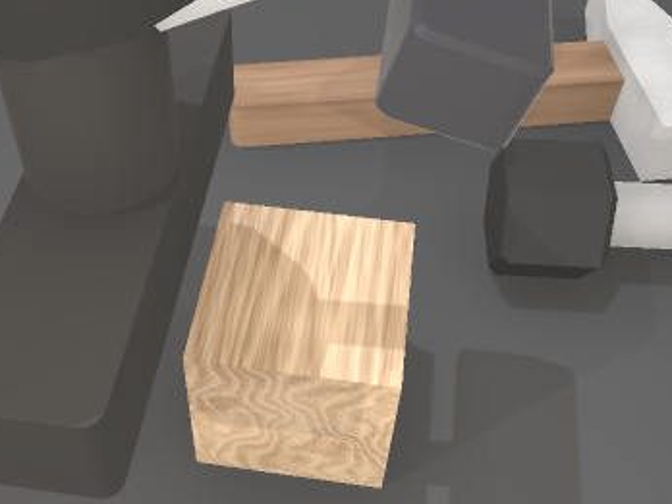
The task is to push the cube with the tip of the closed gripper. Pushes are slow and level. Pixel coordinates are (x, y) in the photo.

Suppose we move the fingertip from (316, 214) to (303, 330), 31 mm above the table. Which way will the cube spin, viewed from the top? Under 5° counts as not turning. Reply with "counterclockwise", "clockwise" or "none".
none
